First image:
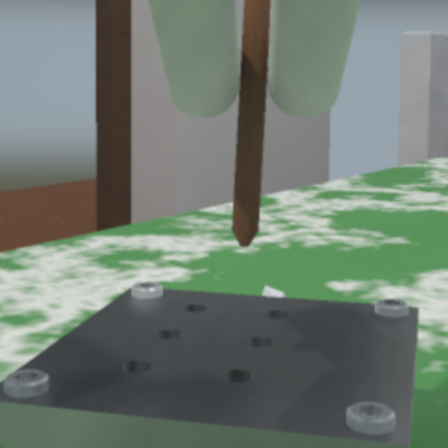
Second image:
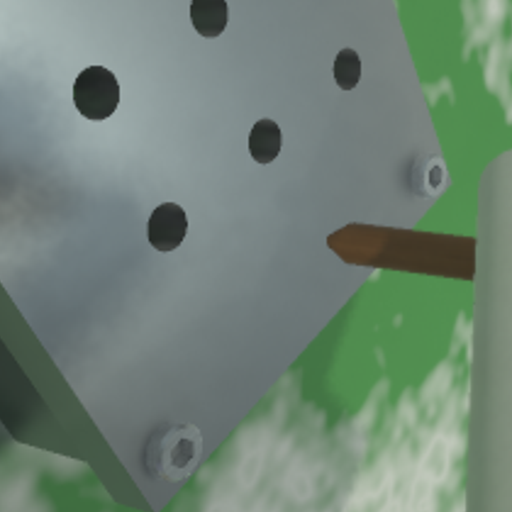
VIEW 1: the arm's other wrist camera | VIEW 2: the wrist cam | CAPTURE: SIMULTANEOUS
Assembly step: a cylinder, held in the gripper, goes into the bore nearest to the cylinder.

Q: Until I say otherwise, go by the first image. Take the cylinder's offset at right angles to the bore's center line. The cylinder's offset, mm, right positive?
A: 1 mm
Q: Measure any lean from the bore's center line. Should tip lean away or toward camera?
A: away
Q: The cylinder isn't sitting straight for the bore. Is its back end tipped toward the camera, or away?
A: Away
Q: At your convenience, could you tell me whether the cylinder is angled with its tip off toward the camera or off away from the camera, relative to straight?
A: Toward
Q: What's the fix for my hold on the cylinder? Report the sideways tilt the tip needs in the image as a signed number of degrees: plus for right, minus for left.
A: 2°
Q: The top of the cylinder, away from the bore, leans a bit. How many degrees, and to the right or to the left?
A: 2° to the right
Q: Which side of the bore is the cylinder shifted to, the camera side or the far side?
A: The far side, 2 mm.
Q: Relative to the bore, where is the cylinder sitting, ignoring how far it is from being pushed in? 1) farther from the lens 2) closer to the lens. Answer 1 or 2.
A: 1
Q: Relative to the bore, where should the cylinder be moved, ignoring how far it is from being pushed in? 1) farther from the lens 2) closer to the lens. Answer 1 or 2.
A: 2
